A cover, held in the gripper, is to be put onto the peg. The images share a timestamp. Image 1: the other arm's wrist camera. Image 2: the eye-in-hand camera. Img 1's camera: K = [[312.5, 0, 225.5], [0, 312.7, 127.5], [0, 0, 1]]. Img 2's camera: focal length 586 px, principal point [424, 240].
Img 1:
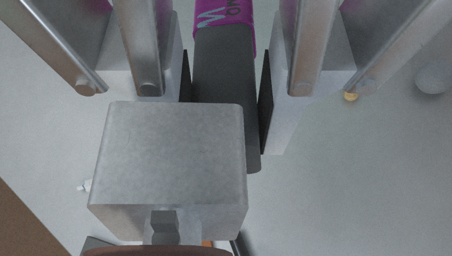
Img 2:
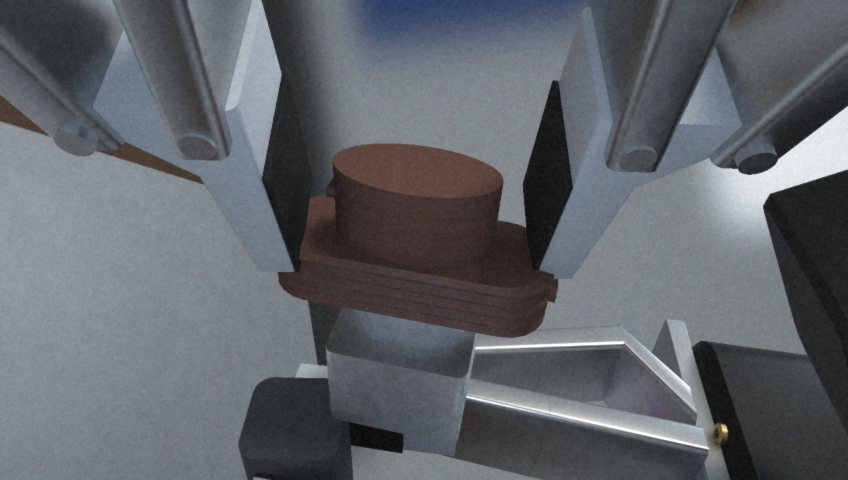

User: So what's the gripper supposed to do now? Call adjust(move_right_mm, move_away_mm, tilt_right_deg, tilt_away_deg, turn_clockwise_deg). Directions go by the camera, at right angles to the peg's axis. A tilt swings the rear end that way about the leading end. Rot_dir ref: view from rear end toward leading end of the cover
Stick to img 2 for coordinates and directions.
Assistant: adjust(-26.5, -3.9, -1, 1, -12)

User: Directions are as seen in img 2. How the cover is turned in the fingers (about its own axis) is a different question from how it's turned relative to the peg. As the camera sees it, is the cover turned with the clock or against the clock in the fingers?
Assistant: with

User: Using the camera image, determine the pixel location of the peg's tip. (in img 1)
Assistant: [226, 162]

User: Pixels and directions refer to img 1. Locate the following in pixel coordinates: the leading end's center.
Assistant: [180, 135]

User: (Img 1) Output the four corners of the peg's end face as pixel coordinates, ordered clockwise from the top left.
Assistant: [183, 149], [258, 144], [262, 173], [199, 176]

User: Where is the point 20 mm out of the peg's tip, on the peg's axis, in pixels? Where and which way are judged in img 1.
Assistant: [226, 225]

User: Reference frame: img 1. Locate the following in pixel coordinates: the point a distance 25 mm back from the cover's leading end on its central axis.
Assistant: [173, 238]

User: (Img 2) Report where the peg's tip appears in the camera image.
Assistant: [294, 415]

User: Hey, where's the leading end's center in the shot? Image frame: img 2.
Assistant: [407, 380]

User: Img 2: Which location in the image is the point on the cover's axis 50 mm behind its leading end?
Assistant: [415, 208]

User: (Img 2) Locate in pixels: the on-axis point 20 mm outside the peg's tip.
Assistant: [285, 356]

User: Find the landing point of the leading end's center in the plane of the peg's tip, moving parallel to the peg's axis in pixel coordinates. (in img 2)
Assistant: [406, 390]

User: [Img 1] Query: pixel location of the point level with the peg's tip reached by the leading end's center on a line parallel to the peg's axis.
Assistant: [181, 123]
